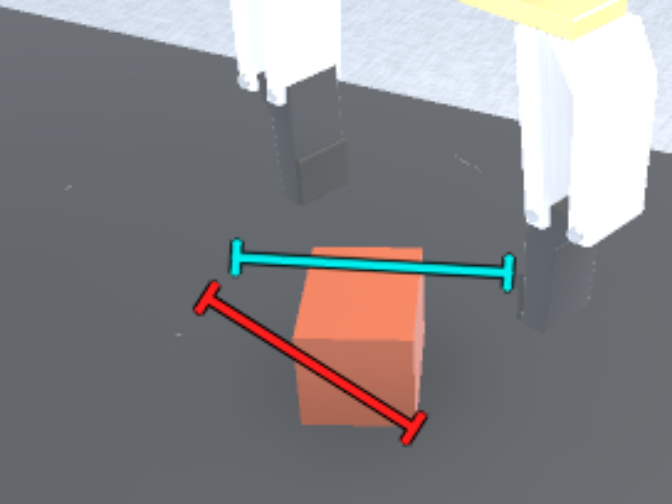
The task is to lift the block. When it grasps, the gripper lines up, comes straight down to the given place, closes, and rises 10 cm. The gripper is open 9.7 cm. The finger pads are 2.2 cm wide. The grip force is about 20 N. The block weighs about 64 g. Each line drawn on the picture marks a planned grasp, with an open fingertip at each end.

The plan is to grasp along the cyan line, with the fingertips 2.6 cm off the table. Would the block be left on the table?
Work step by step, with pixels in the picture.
Open fingertips: [236, 257] and [508, 272]
Way in: clear.
The fingers overlap it by 1.0 cm from their tips.
Width at the pads: 3.7 cm
Once gripped, the pads press on it head-on.
Weight: about 64 g
Center of mass: [363, 334], 2.4 cm horizontally from the middle of where it's gripped
The pads can hold that.
Answer: No.
